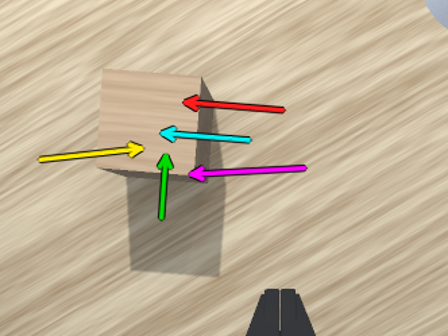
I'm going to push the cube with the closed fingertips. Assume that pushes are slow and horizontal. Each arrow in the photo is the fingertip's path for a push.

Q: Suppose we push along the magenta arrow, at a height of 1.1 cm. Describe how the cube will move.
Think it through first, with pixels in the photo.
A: The push goes from (304, 168) to (191, 174).
In the photo, it goes mostly left.
The center of mass is at (160, 131). Projected to the push's height, it's at (164, 135).
The push's line passes below the center of mass.
Pushing left, below the center of mass, turns it clockwise.
Answer: It slides, and turns clockwise by about 25° (seen from above).
